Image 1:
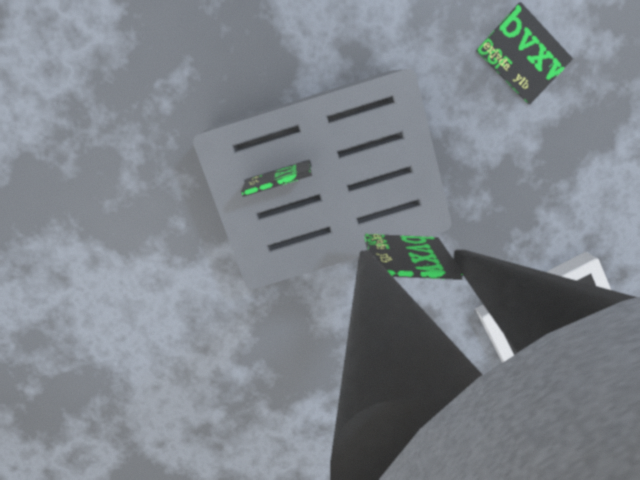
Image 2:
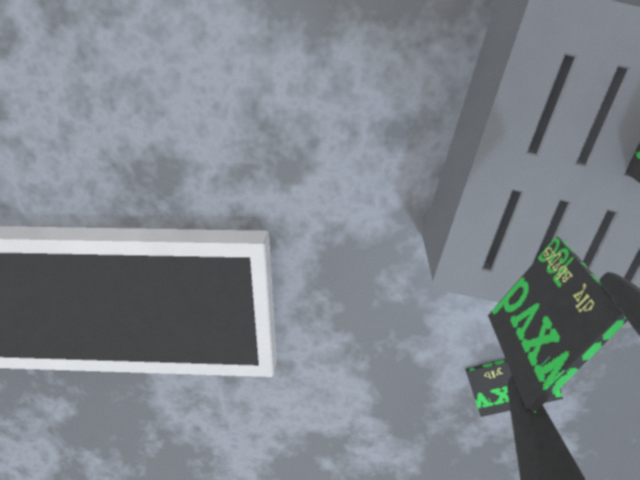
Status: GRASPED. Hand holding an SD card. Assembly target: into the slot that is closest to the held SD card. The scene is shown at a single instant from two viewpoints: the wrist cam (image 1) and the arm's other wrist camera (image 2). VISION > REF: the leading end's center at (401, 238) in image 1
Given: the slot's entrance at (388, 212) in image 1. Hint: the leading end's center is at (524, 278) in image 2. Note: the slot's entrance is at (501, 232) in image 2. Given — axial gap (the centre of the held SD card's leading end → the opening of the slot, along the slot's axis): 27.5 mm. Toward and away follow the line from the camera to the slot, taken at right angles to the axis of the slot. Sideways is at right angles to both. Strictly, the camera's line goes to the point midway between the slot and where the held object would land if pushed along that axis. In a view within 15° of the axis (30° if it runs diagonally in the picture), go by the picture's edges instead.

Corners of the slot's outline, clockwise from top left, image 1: (356, 218), (419, 199), (420, 205), (358, 224)
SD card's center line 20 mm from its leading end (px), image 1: (411, 259)
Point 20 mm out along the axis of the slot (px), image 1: (398, 226)
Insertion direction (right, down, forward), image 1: [-0.06, -0.28, 0.96]
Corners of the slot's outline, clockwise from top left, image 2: (513, 190), (522, 192), (491, 270), (482, 269)
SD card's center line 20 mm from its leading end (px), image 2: (553, 327)
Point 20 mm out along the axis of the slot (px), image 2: (521, 268)
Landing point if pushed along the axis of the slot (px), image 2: (496, 227)
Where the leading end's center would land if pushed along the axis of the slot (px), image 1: (387, 217)

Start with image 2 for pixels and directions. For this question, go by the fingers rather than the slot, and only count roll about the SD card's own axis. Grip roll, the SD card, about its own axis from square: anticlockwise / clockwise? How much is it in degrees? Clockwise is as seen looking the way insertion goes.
3 degrees clockwise

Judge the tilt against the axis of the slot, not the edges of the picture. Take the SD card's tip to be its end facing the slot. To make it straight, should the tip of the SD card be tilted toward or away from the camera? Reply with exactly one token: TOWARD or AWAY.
TOWARD

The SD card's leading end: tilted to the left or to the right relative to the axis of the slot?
Left

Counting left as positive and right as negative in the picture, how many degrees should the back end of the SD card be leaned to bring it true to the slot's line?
2°

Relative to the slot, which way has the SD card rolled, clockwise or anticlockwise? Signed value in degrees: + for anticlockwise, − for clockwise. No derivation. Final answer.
-20

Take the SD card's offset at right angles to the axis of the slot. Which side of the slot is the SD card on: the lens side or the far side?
the lens side

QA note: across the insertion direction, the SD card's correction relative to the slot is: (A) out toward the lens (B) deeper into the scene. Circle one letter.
B
